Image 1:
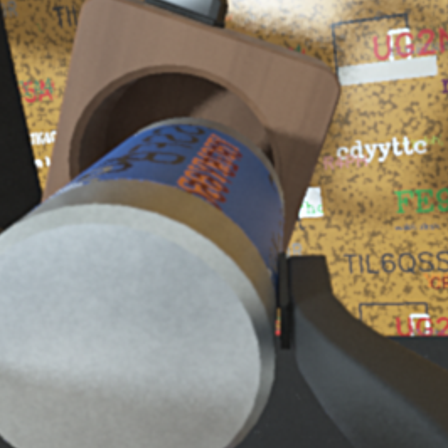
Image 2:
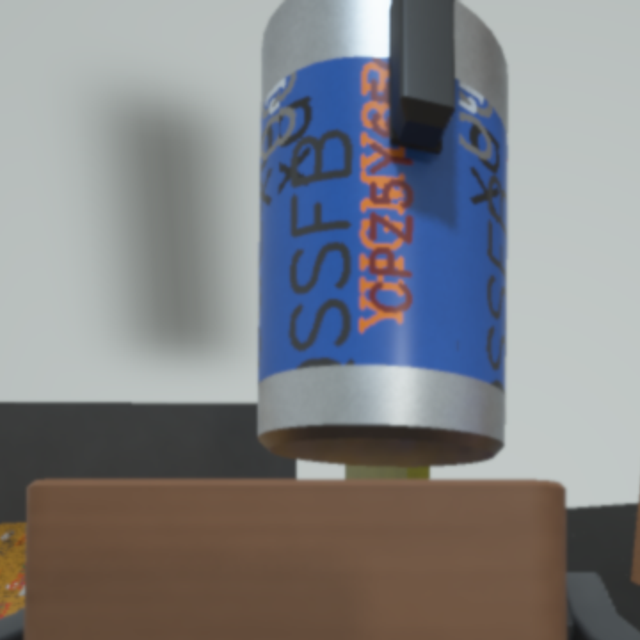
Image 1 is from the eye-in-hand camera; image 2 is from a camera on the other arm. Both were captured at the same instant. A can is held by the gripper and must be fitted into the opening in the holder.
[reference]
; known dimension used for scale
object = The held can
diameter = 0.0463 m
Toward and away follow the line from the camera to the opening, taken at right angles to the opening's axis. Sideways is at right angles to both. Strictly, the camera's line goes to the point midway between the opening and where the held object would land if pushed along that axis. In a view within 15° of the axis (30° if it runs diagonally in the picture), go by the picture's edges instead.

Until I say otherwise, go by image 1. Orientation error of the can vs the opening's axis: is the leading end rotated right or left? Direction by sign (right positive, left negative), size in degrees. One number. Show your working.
Leading end at [194, 205]
50 mm back along its center line: [149, 289]
If it were straight, that would be at [157, 289]
The difference has a component of 6.7 px left
At about 5.65 px/mm, that's 6.7 / 5.65 = 1.2 mm
Its back end leans asin(1.2 / 50) = 1° that way, so its leading end points right
Final answer: 1
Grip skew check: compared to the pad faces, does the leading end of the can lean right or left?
right
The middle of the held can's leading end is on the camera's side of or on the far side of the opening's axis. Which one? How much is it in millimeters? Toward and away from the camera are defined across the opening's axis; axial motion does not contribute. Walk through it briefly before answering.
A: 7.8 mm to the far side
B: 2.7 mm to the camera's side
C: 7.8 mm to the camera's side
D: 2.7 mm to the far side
Image 1: leading end at [194, 205], opening at [176, 173]
Image 2: leading end at [384, 455], opening at [355, 499]
Let g be the gap along the axis, d the offset away from image 1's camera, and s the offset to the right in image 1
s ≈ 8.1 mm
In image 1 it looks 4.6 mm out along the axis: 0.3 g + 0.95 d - 0.08 s = 4.6
In image 2 it looks 8.6 mm out along the axis: 1.0 g + 0.03 d - 0.07 s = 8.6
Solving: g = 9.1 mm, d = 2.7 mm
Final answer: D
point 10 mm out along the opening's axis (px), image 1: [170, 183]
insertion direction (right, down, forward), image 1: [-0.03, -0.33, 0.94]
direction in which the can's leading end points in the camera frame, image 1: [0.00, -0.33, 0.95]
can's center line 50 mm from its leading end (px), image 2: [387, 195]
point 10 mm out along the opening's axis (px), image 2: [355, 444]
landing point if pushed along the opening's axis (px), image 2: [384, 502]
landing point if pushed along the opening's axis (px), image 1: [198, 195]
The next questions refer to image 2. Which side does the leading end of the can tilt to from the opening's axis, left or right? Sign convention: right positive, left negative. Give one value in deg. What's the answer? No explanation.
0
